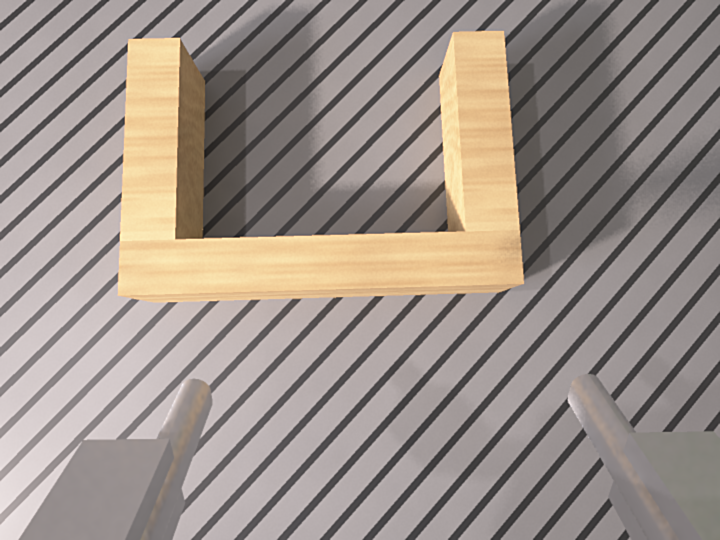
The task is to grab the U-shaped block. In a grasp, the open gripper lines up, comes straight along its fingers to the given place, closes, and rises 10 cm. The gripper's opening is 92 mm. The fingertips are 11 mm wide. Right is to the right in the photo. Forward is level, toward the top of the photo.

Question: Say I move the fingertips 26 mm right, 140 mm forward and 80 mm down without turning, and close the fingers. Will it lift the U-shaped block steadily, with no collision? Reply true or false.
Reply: true

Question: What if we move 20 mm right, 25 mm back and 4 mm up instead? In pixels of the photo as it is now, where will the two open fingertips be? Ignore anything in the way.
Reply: [286, 502] and [664, 496]
